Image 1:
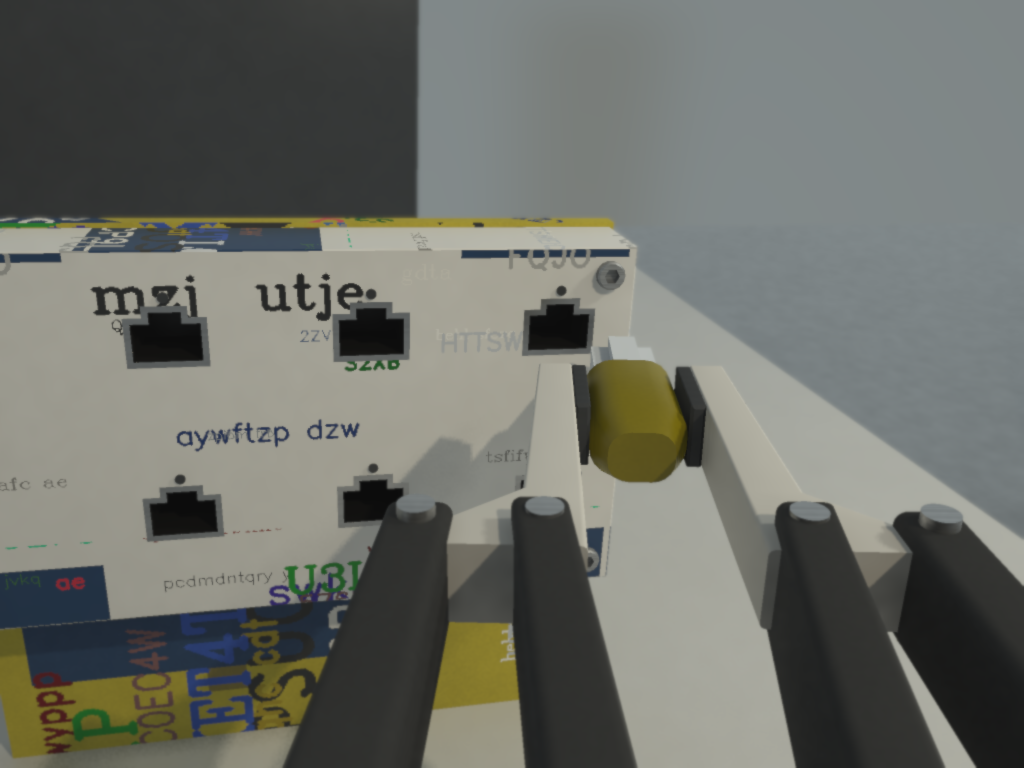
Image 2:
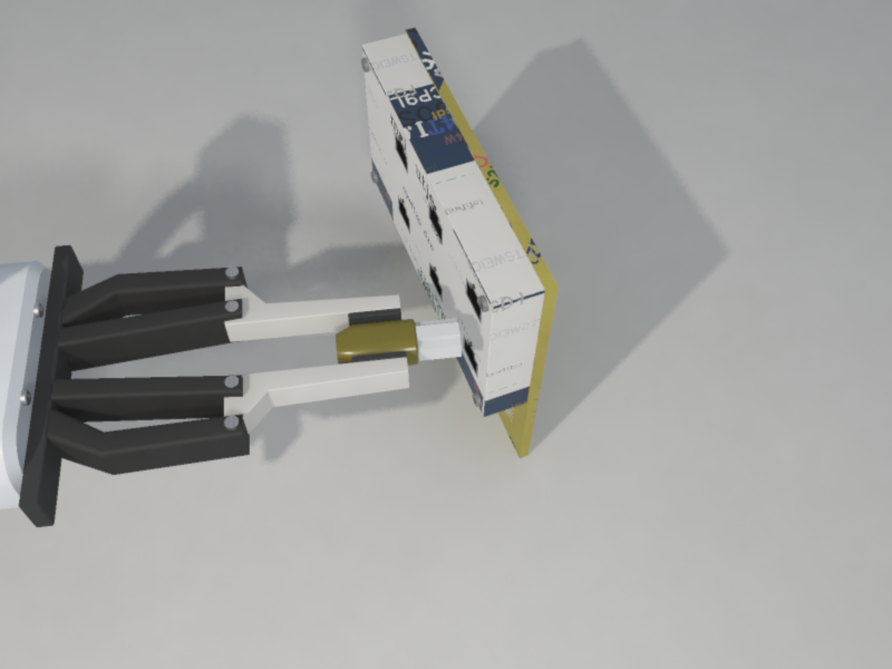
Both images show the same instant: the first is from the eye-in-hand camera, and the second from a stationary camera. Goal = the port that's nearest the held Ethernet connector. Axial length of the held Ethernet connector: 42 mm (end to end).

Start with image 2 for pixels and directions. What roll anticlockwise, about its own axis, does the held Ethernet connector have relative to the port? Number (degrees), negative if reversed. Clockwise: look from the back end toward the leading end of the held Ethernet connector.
2
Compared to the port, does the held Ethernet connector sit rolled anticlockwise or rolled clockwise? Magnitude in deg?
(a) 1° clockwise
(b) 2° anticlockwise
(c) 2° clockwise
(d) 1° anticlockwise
b
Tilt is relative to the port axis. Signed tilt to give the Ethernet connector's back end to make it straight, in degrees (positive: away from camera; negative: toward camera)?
-8°
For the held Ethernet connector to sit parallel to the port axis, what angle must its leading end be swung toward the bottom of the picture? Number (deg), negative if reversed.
-12
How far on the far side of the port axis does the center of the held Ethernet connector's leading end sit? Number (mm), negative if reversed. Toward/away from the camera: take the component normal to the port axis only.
-2.4
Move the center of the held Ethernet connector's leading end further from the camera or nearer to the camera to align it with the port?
Further
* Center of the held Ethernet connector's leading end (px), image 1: (619,362)
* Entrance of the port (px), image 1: (558,332)
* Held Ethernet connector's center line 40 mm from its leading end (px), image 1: (640,451)
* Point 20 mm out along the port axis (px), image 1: (587,367)
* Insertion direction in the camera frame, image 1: [-0.22, -0.37, 0.90]
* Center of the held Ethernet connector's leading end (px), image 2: (459,337)
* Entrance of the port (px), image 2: (473,300)
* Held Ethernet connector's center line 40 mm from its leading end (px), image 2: (343,349)
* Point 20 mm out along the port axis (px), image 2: (419,317)
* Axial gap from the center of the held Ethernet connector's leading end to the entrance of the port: 9.2 mm
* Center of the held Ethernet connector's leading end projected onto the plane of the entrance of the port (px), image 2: (484,329)
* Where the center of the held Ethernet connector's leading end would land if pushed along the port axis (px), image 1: (605,346)
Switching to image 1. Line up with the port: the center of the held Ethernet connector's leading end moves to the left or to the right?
Left
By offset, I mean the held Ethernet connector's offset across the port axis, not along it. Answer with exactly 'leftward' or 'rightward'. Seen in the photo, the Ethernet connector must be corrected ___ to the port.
leftward
